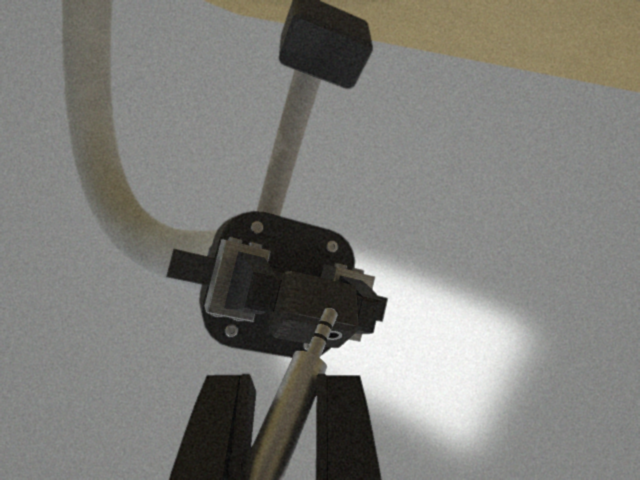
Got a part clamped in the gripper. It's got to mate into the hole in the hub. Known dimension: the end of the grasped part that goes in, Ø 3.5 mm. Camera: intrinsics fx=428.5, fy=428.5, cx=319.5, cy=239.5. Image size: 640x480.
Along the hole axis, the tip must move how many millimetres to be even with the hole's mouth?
7.0 mm
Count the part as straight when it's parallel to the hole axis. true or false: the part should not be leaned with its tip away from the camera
true
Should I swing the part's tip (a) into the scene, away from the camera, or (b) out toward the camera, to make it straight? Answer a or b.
b
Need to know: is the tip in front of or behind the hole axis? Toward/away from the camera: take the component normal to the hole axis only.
in front
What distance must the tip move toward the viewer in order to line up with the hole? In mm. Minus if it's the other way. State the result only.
-27.6
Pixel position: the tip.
(331, 310)
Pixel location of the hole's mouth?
(332, 335)
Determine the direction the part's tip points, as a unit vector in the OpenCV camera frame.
[0.36, -0.72, 0.60]
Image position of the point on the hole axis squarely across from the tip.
(332, 356)
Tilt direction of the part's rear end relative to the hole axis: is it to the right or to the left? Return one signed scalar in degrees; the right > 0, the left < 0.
-21
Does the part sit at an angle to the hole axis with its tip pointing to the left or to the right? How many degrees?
right, 21°
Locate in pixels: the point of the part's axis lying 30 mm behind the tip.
(281, 429)
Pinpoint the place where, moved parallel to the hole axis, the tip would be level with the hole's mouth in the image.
(331, 286)
